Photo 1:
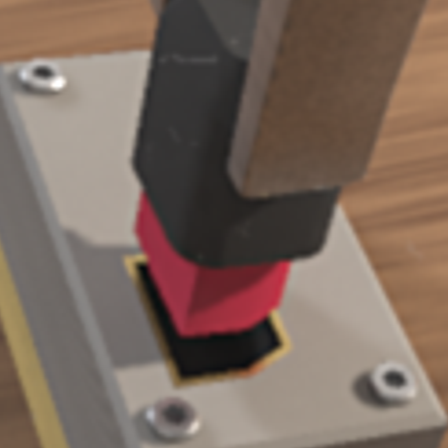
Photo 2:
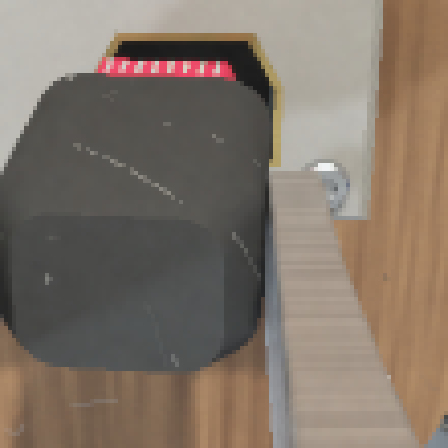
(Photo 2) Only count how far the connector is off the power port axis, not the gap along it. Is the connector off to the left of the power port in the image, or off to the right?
It's off to the left.
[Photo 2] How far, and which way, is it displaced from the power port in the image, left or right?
2.0 mm left
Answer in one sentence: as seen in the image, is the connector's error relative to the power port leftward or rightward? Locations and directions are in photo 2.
Its error is leftward.
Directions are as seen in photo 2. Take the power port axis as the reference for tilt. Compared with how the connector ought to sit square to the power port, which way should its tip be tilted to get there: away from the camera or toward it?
Toward it
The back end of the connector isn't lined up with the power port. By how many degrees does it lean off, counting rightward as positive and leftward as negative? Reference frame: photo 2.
-5°
